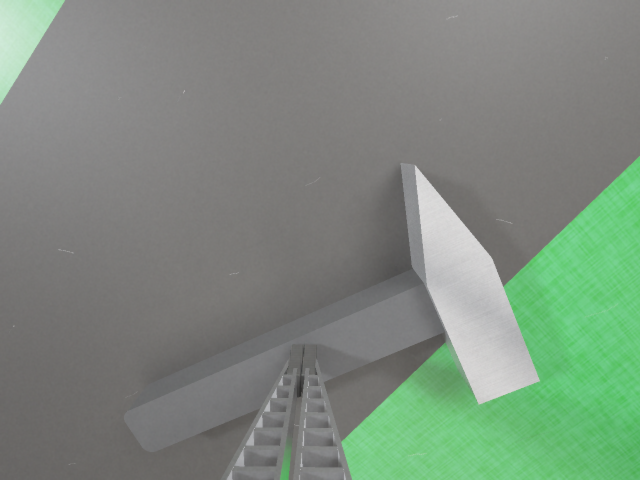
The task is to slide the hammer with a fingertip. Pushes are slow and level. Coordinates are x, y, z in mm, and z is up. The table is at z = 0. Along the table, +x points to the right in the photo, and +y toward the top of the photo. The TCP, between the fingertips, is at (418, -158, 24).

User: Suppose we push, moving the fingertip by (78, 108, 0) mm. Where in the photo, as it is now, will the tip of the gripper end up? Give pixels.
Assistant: (496, 111)

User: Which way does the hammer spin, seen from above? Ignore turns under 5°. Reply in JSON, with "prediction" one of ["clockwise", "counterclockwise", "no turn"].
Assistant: {"prediction": "clockwise"}
